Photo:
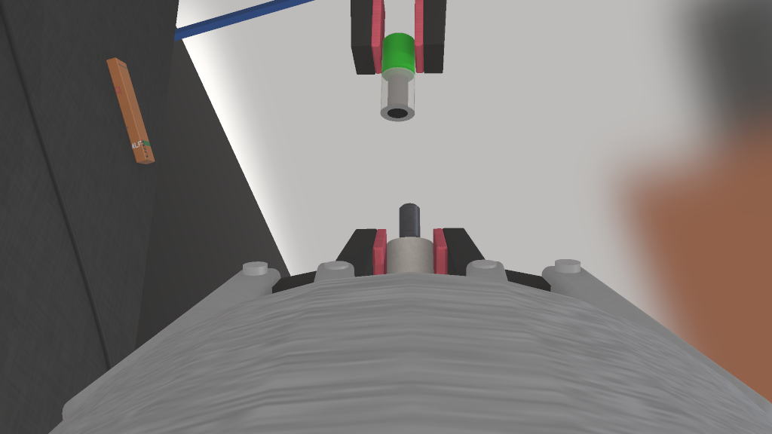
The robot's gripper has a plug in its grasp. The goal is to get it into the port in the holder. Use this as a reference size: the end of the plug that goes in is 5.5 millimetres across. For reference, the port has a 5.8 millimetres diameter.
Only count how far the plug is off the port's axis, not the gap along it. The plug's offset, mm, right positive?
3.7 mm
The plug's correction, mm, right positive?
-3.7 mm
